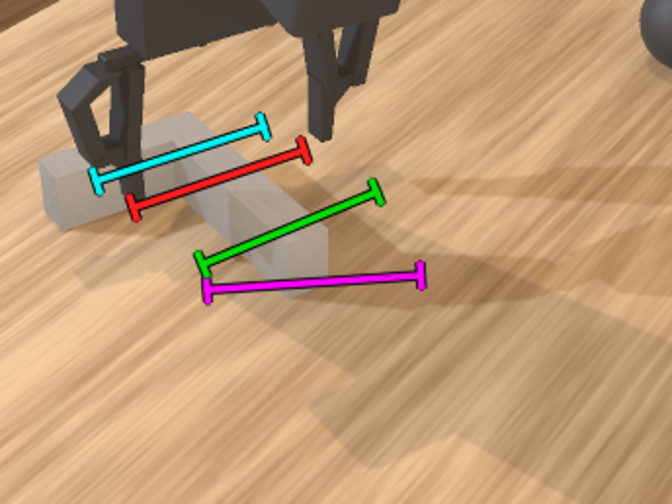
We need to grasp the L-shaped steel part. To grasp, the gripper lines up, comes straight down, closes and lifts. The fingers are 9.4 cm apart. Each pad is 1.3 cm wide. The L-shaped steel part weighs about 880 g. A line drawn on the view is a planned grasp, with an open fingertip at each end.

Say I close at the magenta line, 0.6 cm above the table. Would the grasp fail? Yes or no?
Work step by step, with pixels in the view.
Open fingertips: (207, 289) and (420, 275)
Way in: clear.
The fingers overlap it by 2.3 cm from their tips.
They meet a corner or a slope.
That's too steep for friction to hold.
Answer: Yes
